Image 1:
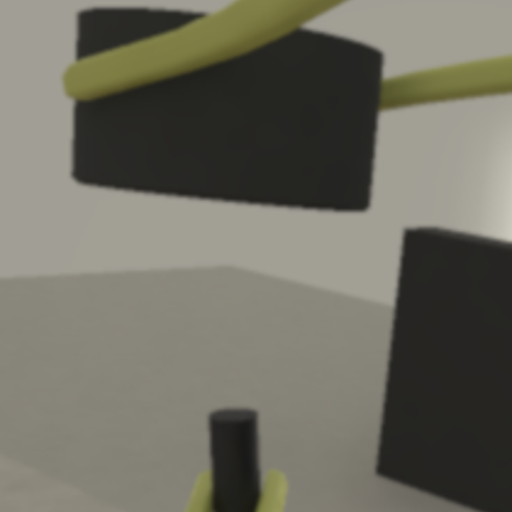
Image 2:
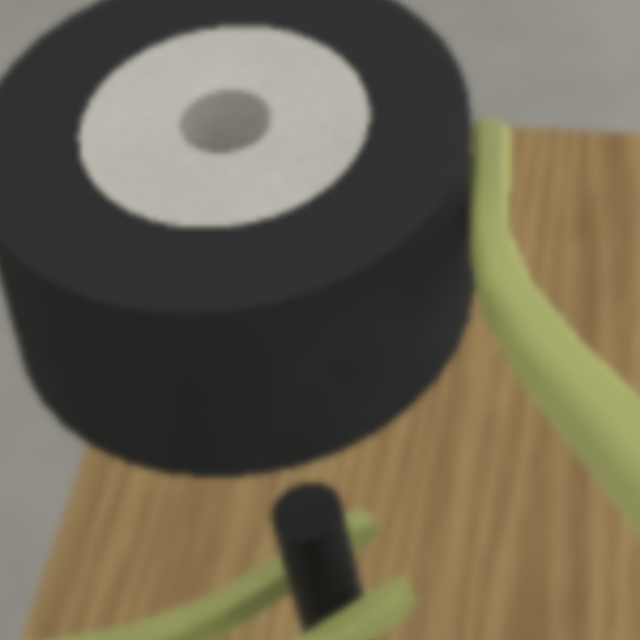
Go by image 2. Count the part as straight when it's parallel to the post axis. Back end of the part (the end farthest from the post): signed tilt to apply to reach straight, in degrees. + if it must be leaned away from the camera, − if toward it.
5°

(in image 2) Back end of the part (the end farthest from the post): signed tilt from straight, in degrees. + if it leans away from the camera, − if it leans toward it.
-5°

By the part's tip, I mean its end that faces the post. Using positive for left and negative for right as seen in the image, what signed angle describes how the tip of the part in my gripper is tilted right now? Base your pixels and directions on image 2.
4°

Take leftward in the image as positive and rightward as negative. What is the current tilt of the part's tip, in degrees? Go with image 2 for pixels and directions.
4°

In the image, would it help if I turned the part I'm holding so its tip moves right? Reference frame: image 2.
Yes
